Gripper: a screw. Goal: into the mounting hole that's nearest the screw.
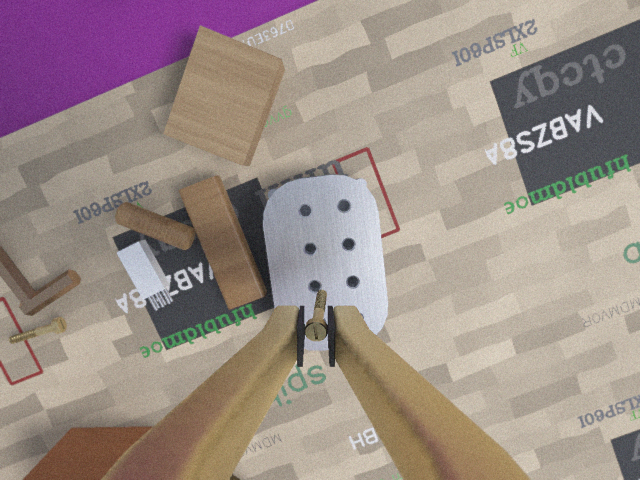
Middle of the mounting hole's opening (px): [315, 286]
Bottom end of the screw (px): [322, 293]
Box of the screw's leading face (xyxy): [316, 289, 327, 298]
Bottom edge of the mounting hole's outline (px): [315, 292]
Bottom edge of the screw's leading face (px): [322, 298]
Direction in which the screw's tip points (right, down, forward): [0.09, -0.38, 0.92]
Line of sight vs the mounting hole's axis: 14 deg
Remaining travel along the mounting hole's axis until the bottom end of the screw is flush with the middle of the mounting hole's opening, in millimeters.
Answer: Hard to tell when looking along the axis: probably 20 to 41 mm. A side view would settle it.
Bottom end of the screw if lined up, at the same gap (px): [314, 302]
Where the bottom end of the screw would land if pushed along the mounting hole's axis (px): [321, 278]
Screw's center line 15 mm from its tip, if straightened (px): [322, 305]
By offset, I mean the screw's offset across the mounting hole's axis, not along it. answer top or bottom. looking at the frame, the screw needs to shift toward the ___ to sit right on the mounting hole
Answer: bottom
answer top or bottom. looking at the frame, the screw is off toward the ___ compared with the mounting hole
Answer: top
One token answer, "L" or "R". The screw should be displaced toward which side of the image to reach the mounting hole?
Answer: L
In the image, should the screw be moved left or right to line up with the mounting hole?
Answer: Left
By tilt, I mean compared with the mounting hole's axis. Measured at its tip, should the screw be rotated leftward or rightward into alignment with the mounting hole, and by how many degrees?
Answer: Leftward, 5°
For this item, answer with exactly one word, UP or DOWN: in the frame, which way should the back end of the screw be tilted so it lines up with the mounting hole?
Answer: UP
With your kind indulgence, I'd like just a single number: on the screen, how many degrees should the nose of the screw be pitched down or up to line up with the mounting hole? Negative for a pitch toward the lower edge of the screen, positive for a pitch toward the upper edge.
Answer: -14°
